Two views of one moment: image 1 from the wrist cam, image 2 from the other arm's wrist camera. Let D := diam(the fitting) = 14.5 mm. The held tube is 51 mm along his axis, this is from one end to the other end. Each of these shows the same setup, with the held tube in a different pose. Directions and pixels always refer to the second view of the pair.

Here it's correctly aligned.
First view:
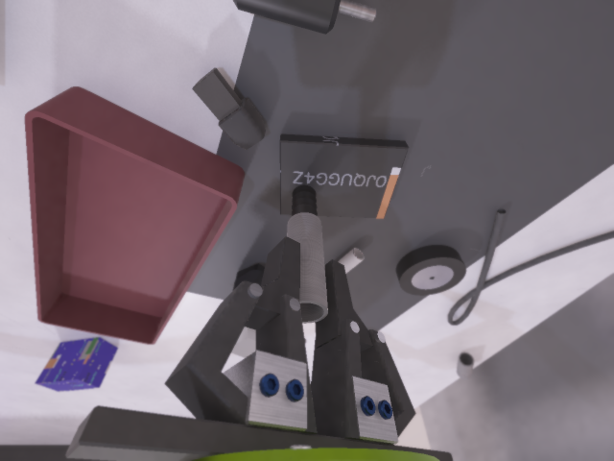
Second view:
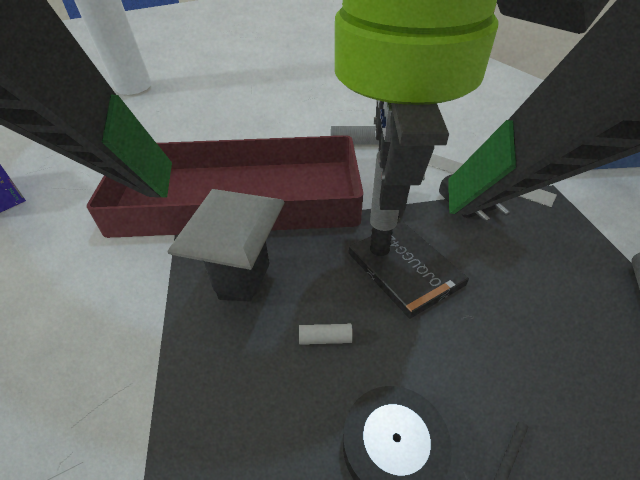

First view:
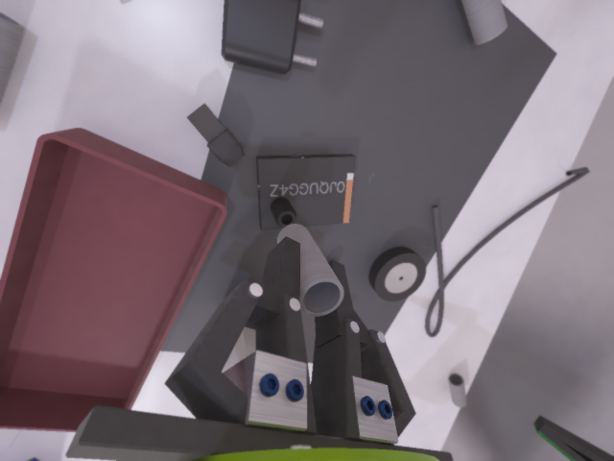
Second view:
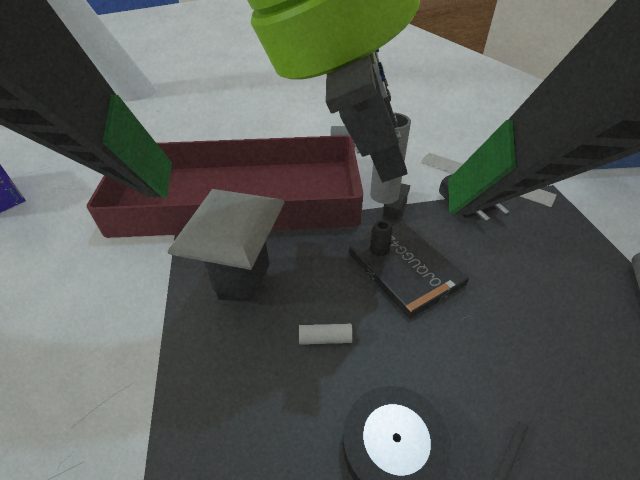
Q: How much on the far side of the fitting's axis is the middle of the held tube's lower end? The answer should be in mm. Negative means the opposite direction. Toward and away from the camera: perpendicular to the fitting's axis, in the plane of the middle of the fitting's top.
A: 0
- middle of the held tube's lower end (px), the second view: [384, 195]
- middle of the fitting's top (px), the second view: [382, 225]

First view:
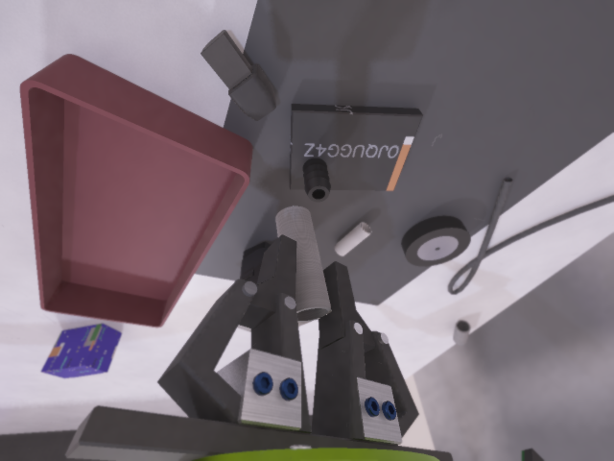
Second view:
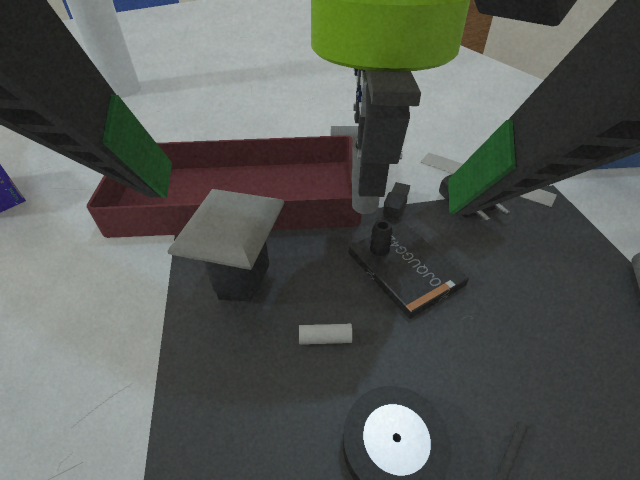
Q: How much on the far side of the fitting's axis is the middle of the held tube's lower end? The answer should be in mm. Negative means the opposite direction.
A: 7
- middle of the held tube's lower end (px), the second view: [365, 204]
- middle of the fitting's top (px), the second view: [382, 225]

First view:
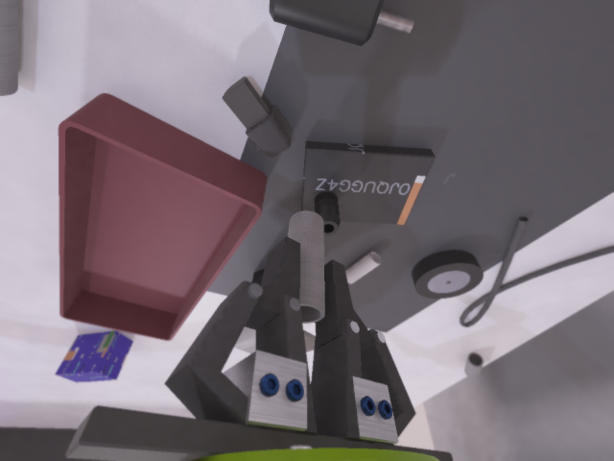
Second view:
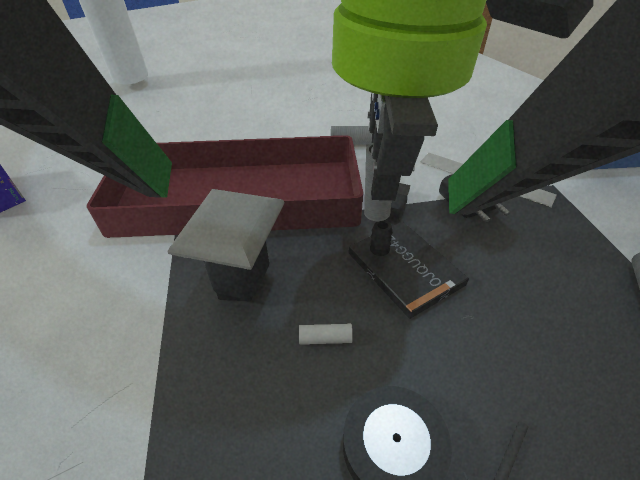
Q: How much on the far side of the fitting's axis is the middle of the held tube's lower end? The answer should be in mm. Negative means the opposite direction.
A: 12
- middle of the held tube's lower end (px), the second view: [377, 212]
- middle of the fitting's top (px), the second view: [382, 225]

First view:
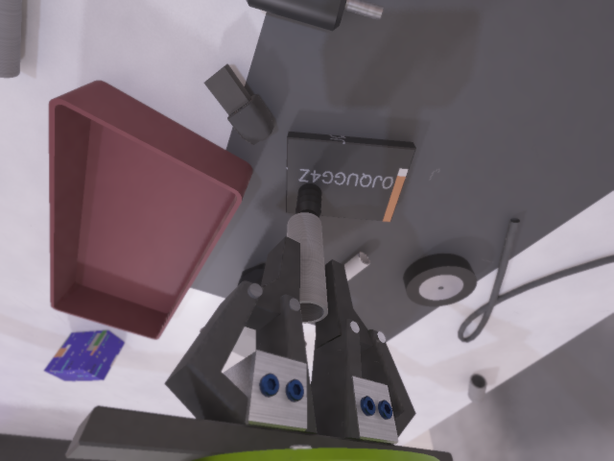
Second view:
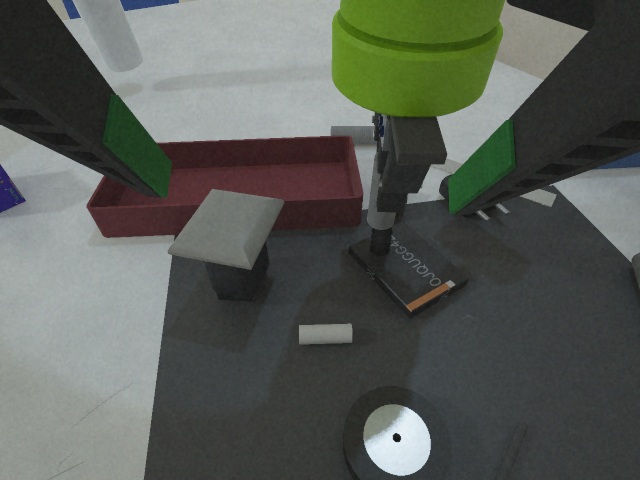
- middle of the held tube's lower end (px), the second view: [380, 220]
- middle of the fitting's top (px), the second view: [382, 225]

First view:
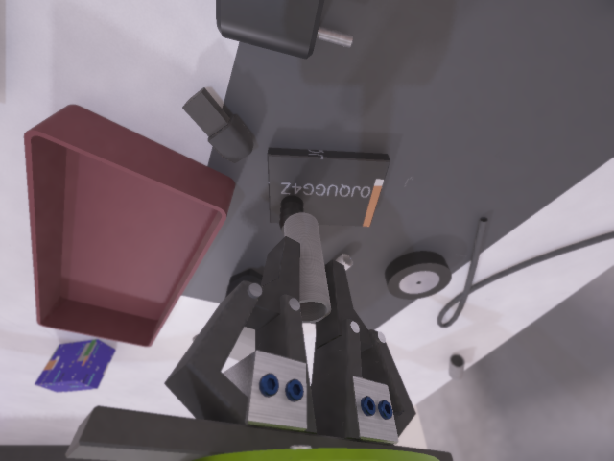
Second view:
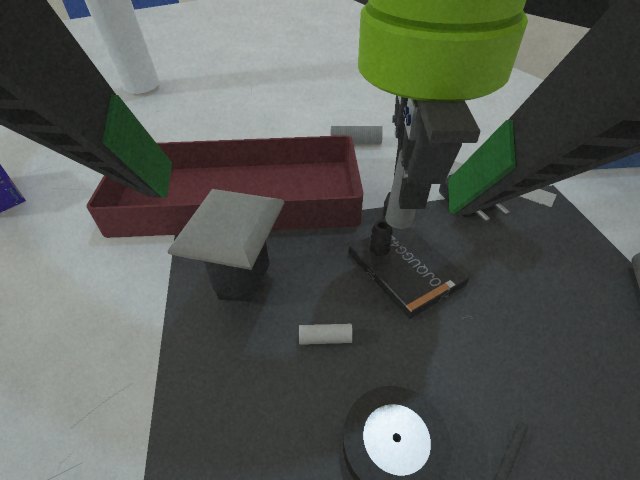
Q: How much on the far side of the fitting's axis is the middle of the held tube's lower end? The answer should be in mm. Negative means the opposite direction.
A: 3
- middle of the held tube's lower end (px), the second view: [398, 219]
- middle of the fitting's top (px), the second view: [382, 225]
